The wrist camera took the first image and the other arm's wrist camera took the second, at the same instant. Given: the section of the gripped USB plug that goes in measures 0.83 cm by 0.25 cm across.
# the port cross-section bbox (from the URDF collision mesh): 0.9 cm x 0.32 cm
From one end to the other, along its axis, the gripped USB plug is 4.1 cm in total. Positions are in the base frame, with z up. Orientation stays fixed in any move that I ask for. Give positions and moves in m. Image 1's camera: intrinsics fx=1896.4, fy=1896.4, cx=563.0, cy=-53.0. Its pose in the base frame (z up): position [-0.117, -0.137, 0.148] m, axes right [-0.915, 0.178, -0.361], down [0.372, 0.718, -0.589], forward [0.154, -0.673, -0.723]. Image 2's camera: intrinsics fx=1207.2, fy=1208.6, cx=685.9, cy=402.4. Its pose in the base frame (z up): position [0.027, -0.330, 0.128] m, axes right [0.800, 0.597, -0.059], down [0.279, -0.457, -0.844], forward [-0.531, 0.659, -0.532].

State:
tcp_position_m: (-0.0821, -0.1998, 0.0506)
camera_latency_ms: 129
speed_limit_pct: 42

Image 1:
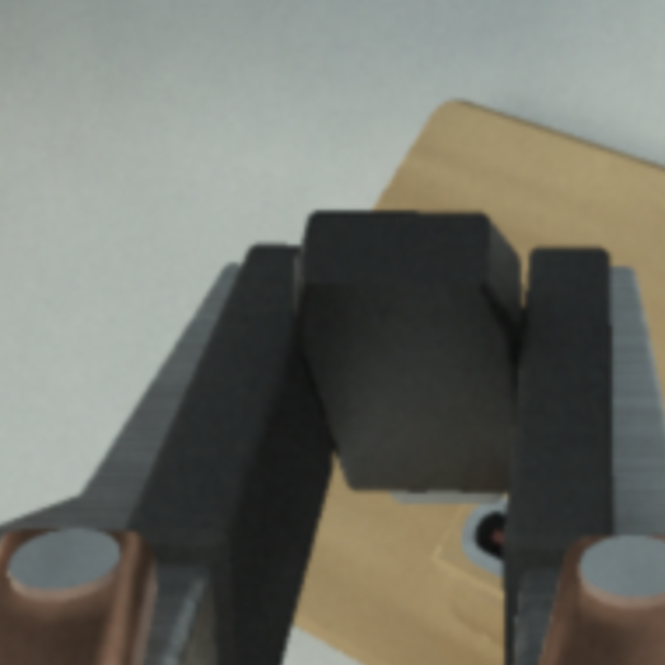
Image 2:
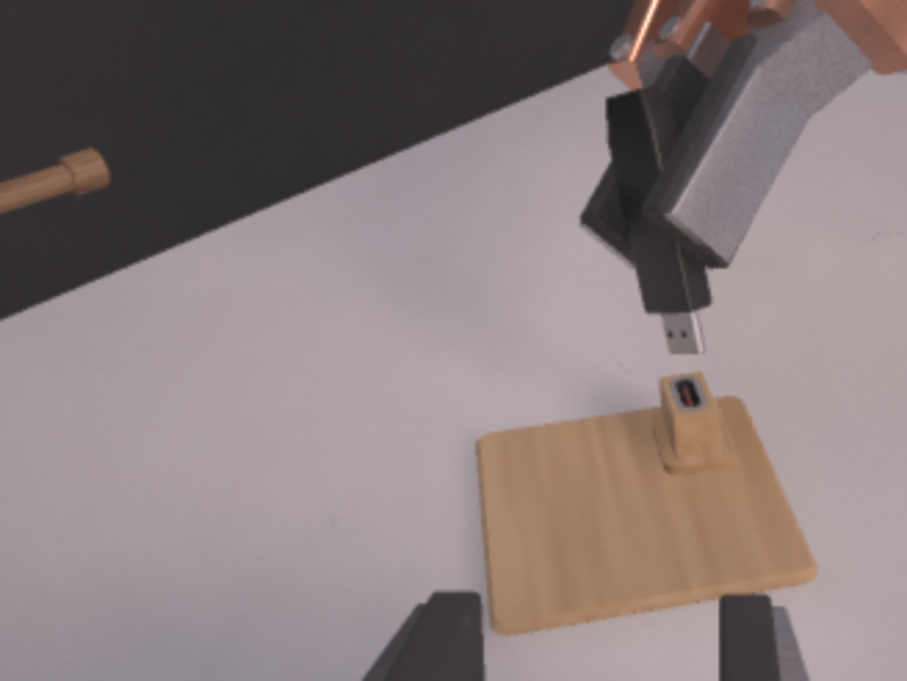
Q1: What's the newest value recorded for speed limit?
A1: 42%
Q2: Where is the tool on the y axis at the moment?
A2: -0.1998 m
